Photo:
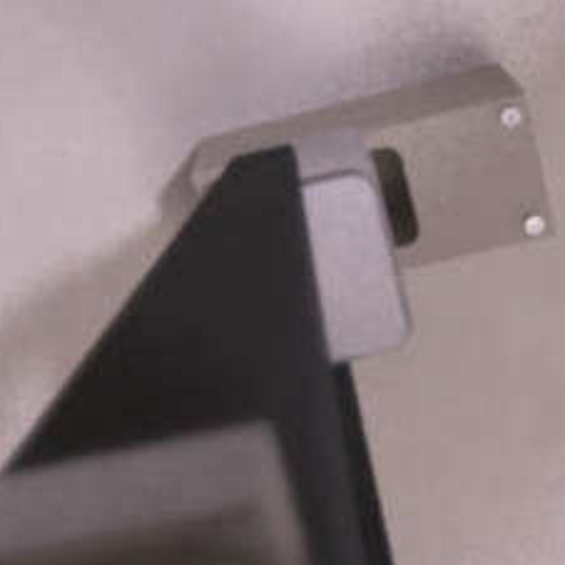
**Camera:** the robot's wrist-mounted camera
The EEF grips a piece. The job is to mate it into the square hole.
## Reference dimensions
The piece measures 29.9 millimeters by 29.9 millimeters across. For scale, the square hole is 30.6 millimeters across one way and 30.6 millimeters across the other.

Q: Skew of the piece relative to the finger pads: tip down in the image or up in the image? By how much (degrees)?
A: Down, 13 deg
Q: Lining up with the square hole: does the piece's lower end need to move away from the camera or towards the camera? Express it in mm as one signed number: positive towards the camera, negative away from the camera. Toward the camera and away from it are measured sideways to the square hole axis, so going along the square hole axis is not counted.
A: -10.5
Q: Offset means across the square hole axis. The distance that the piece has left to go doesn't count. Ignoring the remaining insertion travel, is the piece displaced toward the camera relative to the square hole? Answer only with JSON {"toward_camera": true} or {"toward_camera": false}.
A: {"toward_camera": true}
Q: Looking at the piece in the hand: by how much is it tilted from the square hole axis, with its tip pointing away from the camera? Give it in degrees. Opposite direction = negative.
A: 13
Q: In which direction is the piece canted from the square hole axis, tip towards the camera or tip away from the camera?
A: Away
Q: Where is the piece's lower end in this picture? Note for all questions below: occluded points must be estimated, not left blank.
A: [319, 189]
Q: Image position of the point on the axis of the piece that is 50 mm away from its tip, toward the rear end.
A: [314, 218]
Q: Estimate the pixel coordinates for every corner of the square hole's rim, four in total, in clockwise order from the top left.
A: [291, 169], [398, 143], [423, 242], [319, 267]
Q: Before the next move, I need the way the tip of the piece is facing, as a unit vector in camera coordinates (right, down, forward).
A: [0.09, -0.04, 1.00]
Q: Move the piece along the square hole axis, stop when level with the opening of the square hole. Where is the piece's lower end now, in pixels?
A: [319, 175]
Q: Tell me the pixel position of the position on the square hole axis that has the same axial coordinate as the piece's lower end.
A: [360, 221]
